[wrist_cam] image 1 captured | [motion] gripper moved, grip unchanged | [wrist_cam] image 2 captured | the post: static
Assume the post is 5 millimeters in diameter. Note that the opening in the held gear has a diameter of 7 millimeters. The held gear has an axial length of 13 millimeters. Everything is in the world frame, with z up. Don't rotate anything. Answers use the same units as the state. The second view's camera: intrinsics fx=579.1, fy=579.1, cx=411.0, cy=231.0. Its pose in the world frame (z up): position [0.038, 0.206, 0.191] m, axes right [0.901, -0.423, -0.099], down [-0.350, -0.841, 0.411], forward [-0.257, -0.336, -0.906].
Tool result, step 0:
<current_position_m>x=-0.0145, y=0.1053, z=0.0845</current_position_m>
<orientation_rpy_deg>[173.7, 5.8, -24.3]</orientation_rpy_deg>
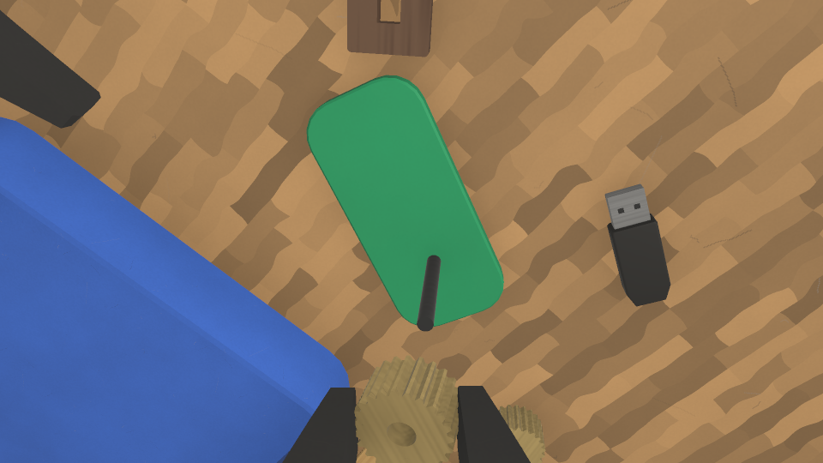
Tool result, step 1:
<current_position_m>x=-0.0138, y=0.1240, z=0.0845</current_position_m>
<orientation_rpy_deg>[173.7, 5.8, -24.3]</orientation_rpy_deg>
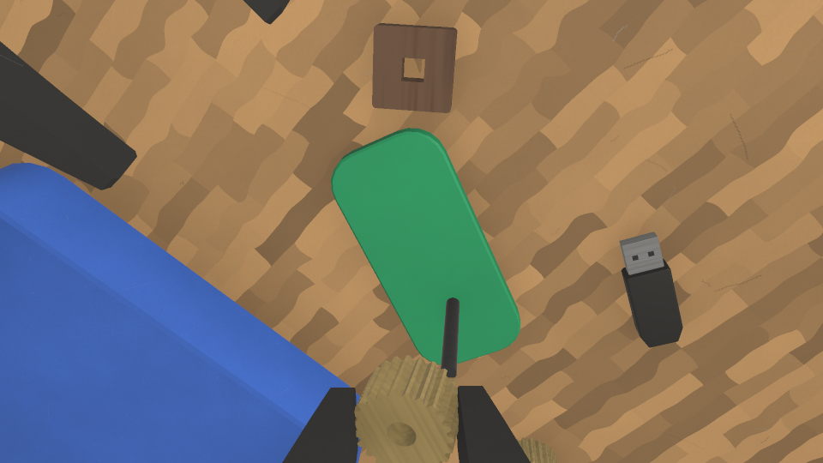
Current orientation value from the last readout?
[173.7, 5.8, -24.3]

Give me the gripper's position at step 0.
x=-0.0145, y=0.1053, z=0.0845

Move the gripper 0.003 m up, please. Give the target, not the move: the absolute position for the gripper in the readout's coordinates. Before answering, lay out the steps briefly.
Now at x=-0.0138, y=0.1240, z=0.0845
Move by x=0.0000, y=0.0000, z=0.0030
x: -0.0138 + 0.0000 = -0.0138
y: 0.1240 + 0.0000 = 0.1240
z: 0.0845 + 0.0030 = 0.0875
So: x=-0.0138, y=0.1240, z=0.0875
